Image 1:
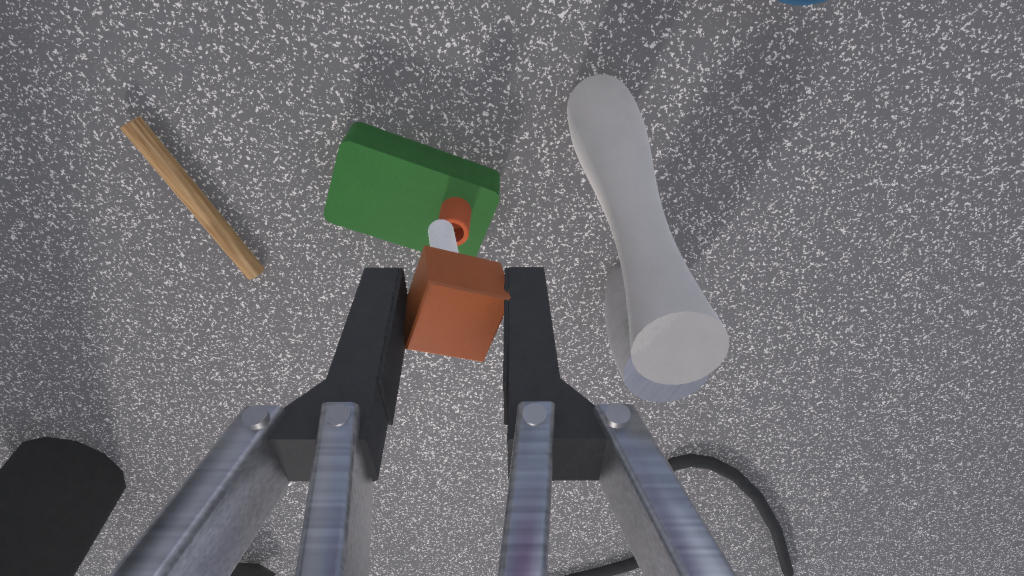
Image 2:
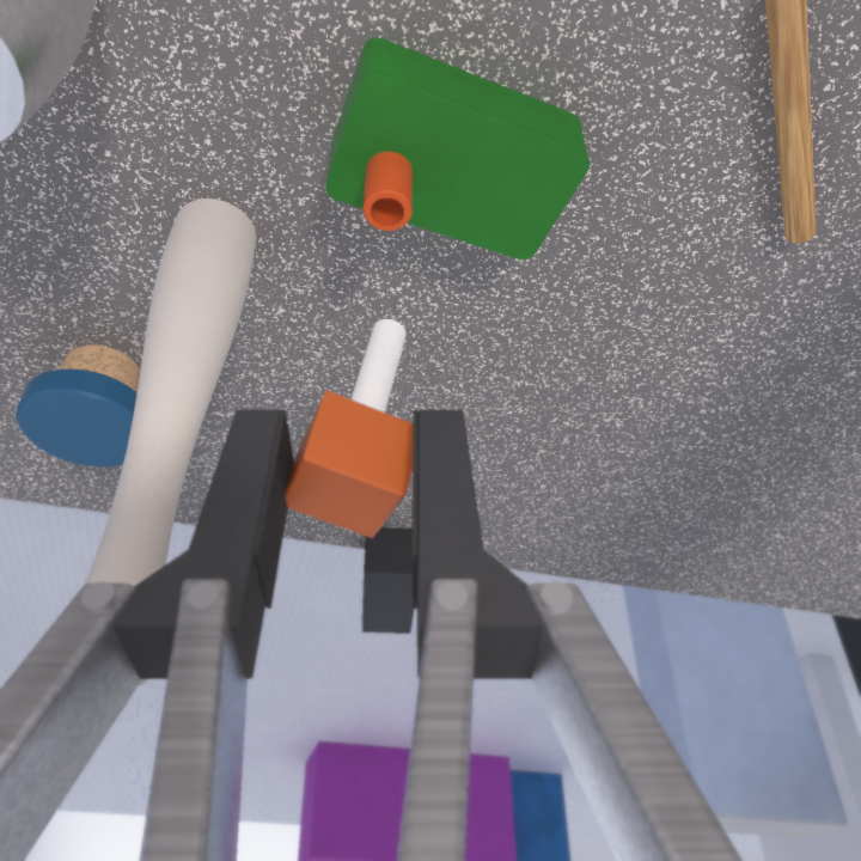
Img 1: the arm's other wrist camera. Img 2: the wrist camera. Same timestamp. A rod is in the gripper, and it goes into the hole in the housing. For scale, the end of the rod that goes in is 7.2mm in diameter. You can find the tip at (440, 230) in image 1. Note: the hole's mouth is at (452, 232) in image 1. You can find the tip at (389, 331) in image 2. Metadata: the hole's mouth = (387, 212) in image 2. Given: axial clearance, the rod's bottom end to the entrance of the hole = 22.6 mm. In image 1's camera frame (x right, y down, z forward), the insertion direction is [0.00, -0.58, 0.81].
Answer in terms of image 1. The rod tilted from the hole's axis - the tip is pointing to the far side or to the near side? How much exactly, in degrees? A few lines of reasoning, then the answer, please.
Tip at (440, 230)
30 mm back along its center line: (451, 290)
If it were straight, that would be at (429, 293)
The difference has a component of 5.6 px to the near side
At about 3.31 px/mm, that's 5.6 / 3.31 = 1.7 mm
Its tail end leans asin(1.7 / 30) = 3° that way, so its tip points to the far side
Answer: 3° to the far side
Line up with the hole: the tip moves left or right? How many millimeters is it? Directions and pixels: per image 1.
3.6 mm right
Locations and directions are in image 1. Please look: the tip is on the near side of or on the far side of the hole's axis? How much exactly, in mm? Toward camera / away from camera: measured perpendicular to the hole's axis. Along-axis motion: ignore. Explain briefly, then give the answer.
Image 1: tip at (440, 230), hole at (452, 232)
Image 2: tip at (389, 331), hole at (387, 212)
Let g be the gap along the axis, d the offset away from image 1's camera, and s the offset to the right in image 1
s ≈ -3.6 mm
In image 1 it looks -0.1 mm out along the axis: 0.52 g + 0.86 d + 0.01 s = -0.1
In image 2 it looks 24.7 mm out along the axis: 0.59 g - 0.8 d - 0.11 s = 24.7
Solving: g = 22.6 mm, d = -13.7 mm
Answer: 13.7 mm to the near side
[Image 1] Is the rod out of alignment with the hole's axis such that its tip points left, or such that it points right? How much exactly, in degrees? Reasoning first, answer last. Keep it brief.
Tip at (440, 230)
30 mm back along its center line: (451, 290)
If it were straight, that would be at (429, 293)
The difference has a component of 21.8 px right
At about 4.15 px/mm, that's 21.8 / 4.15 = 5.3 mm
Its tail end leans asin(5.3 / 30) = 10° that way, so its tip points left
Answer: 10° left
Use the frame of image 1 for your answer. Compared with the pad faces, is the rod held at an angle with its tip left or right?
left
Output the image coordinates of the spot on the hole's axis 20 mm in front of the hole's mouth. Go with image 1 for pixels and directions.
(447, 267)
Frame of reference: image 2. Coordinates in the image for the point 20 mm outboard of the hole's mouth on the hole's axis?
(384, 272)
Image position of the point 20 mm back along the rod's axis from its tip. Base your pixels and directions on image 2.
(369, 402)
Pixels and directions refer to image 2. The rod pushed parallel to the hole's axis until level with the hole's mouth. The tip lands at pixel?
(392, 262)
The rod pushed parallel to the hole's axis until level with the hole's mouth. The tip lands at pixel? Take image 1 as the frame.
(447, 193)
